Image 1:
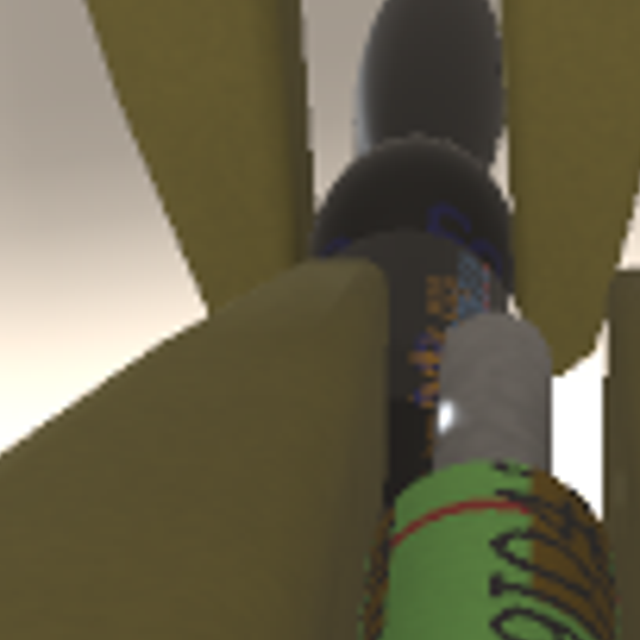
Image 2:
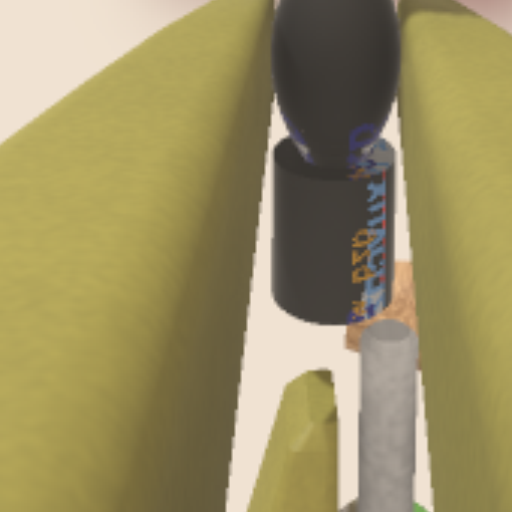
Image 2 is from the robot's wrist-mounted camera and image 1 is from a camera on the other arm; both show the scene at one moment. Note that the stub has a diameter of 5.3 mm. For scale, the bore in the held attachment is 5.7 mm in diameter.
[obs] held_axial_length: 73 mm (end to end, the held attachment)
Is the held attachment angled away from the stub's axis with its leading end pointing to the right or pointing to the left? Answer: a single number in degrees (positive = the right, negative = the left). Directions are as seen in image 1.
0
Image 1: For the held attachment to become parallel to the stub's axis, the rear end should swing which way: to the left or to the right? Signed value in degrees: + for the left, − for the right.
0
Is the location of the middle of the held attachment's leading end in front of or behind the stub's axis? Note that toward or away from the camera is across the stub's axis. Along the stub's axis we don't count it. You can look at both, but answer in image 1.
behind
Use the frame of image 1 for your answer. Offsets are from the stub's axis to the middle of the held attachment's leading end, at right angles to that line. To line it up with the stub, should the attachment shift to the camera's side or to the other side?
the camera's side
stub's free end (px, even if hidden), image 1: [495, 355]
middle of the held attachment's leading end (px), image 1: [394, 451]
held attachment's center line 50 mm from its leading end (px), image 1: [429, 104]
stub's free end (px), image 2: [389, 330]
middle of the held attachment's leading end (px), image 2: [332, 293]
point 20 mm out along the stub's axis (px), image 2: [394, 123]
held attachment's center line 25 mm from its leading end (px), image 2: [335, 41]
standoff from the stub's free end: 1 mm
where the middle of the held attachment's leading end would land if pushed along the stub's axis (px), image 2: [332, 299]
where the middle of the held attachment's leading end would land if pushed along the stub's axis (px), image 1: [393, 457]
